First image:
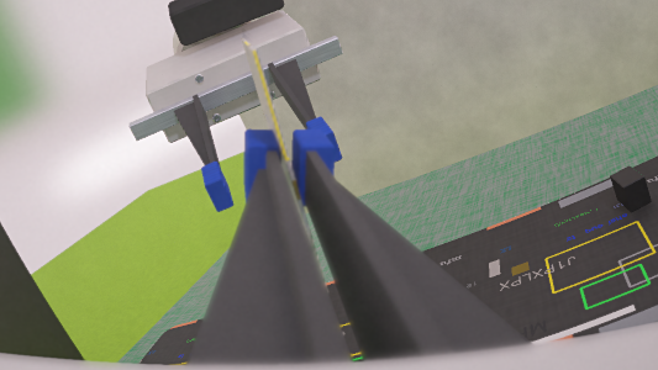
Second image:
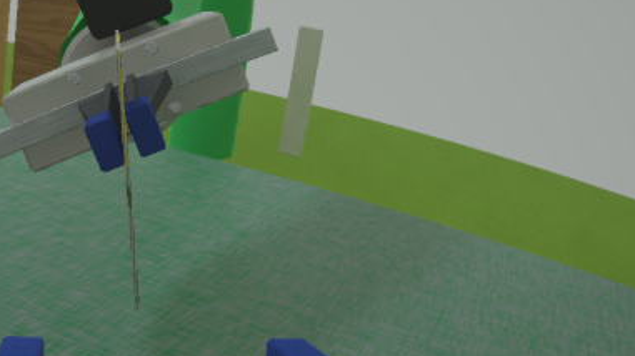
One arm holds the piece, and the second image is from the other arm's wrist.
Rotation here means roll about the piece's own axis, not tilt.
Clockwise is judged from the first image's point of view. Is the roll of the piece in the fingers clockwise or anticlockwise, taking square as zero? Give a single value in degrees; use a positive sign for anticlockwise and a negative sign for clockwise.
18
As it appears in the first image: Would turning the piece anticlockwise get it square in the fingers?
no
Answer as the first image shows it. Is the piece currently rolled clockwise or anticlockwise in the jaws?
anticlockwise
